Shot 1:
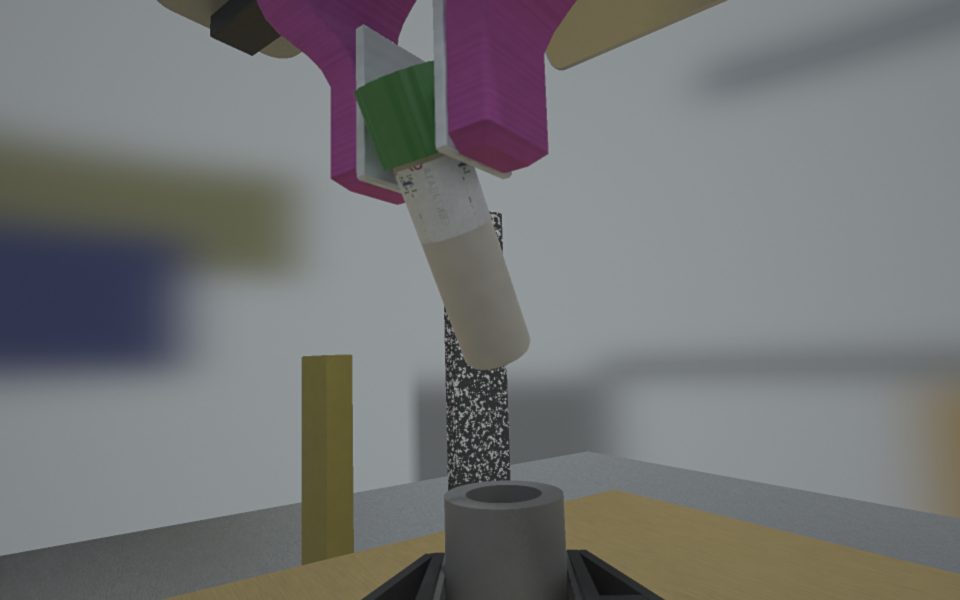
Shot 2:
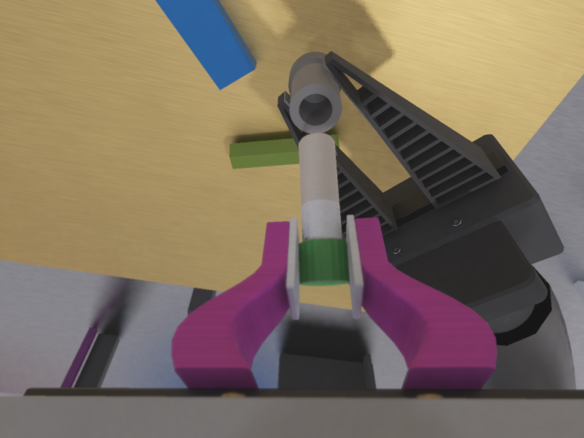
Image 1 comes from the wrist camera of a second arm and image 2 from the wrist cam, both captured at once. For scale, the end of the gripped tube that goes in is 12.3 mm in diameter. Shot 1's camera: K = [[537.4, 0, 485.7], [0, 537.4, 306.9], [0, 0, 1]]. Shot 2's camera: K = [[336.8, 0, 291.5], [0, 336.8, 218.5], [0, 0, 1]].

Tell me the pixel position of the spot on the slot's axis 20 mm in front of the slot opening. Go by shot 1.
[499, 377]
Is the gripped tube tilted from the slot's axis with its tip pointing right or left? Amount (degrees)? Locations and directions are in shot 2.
Left, 1°
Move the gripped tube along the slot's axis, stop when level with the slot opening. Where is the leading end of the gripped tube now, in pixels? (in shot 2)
[315, 109]
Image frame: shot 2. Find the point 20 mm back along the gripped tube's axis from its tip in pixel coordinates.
[319, 196]
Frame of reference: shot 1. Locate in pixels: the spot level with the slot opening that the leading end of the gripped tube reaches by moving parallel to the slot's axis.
[503, 493]
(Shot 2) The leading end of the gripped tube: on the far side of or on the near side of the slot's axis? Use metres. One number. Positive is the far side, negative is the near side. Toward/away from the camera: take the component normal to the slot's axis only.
-0.0002
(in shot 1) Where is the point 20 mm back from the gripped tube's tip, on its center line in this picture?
[462, 249]
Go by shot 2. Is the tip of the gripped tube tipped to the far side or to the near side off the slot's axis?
Near side
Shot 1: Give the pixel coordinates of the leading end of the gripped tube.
[499, 353]
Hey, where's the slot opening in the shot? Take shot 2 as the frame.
[315, 110]
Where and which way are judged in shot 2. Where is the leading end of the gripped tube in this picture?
[316, 141]
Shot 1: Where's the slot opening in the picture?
[503, 493]
